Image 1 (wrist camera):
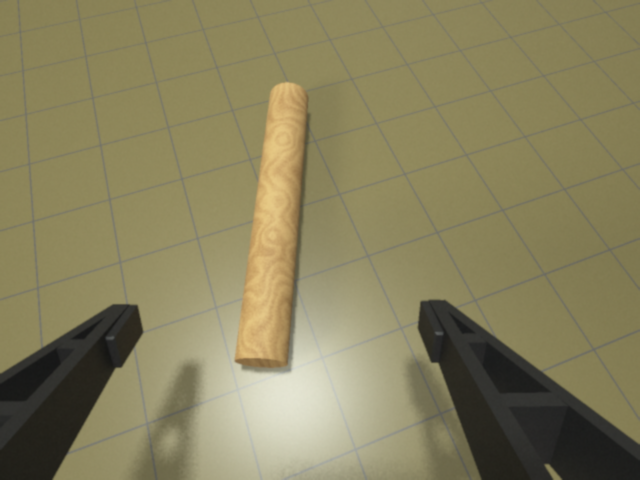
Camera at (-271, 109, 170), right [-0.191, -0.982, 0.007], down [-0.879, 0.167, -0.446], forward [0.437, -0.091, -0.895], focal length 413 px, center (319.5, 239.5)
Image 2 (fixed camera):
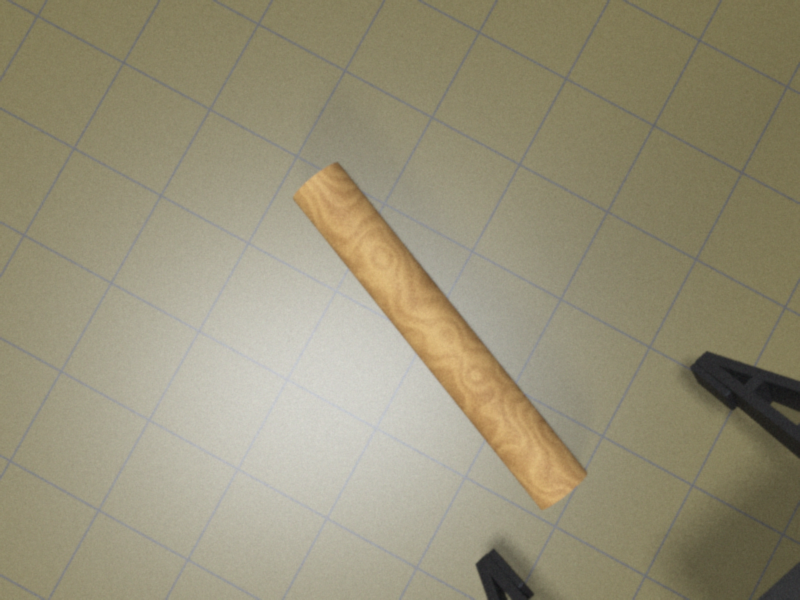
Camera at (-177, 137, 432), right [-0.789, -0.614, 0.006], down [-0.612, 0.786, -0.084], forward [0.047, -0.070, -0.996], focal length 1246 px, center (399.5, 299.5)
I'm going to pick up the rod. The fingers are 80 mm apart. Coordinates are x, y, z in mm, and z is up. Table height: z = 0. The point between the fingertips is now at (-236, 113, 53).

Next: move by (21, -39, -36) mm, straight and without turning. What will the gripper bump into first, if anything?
The rod

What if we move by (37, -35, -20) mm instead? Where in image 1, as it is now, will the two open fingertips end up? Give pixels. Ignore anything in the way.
(256, 220) and (466, 218)

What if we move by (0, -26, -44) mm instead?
(251, 337) and (456, 334)

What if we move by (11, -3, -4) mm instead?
(156, 285) and (415, 282)

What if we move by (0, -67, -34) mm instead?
(356, 310) and (567, 307)

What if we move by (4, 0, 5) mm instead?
(134, 300) and (418, 296)

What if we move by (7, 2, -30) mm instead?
(166, 324) and (389, 320)

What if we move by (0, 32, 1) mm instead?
(21, 338) and (308, 334)
